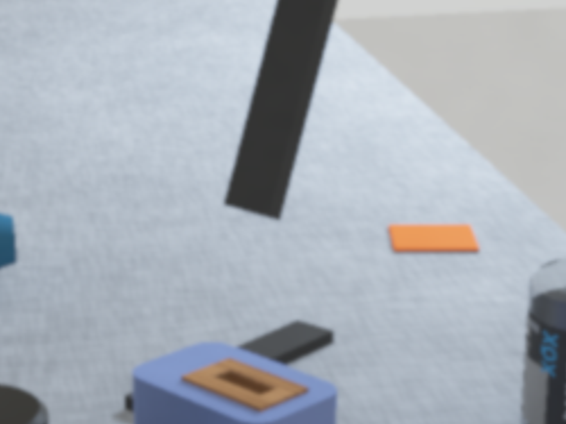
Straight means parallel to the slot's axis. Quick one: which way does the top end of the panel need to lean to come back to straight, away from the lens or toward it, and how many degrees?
Toward the lens, 15.6°
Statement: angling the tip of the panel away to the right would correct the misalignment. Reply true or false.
true
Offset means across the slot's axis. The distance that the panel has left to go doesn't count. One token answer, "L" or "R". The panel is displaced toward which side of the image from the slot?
R
